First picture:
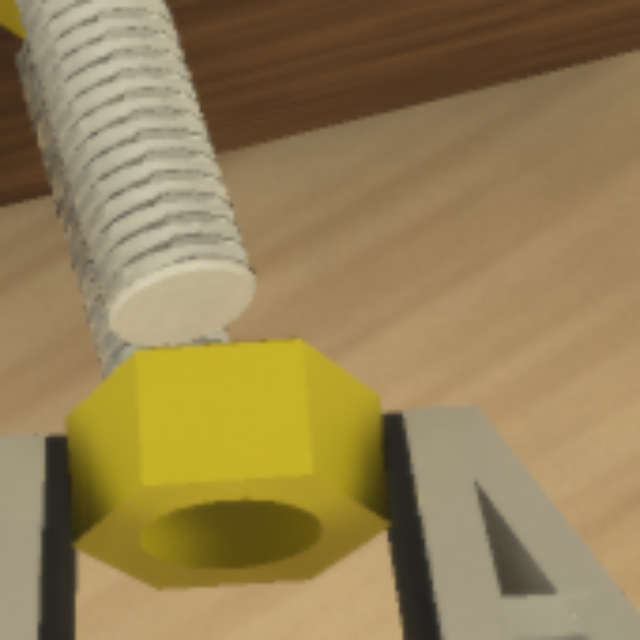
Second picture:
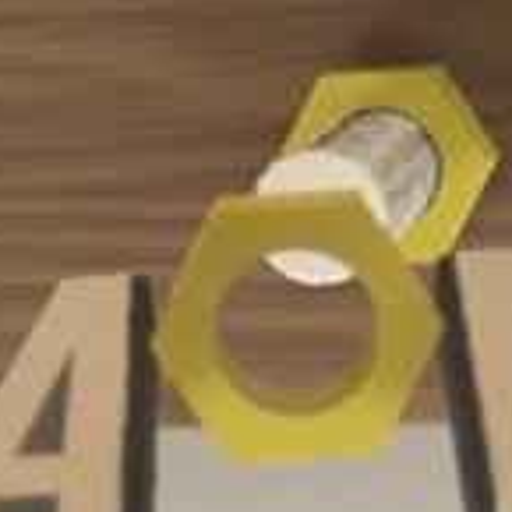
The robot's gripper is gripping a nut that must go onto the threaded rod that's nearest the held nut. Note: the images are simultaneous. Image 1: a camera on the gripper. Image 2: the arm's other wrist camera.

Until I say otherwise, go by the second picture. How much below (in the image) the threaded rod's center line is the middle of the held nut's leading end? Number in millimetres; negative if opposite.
5.1

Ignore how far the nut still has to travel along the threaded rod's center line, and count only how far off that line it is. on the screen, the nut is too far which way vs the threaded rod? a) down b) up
a
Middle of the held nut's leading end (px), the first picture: [222, 401]
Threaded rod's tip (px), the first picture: [183, 308]
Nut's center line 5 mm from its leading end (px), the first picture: [227, 479]
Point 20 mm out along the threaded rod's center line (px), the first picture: [270, 596]
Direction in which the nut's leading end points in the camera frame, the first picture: [-0.05, -0.90, 0.43]
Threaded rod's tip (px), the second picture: [317, 216]
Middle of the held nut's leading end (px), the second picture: [295, 311]
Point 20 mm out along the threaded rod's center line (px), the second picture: [257, 261]
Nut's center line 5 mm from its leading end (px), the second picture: [296, 324]
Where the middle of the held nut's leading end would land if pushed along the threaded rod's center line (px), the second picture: [320, 287]
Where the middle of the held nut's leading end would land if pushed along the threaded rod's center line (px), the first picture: [181, 268]
